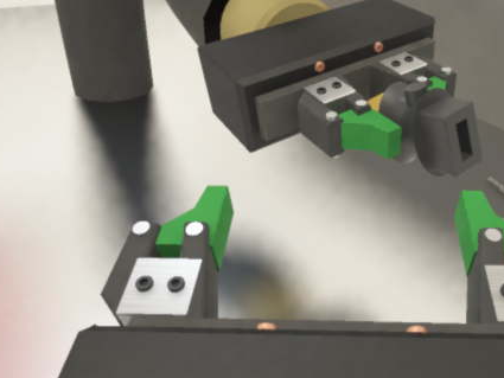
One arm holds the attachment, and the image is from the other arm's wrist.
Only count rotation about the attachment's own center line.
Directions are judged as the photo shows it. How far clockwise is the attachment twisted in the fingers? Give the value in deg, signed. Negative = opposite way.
-5

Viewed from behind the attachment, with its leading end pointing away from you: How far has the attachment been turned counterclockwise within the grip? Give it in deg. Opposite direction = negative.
-5

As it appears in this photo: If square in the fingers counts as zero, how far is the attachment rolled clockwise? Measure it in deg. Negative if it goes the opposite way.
-5

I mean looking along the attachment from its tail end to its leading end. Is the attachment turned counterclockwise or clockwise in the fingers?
clockwise
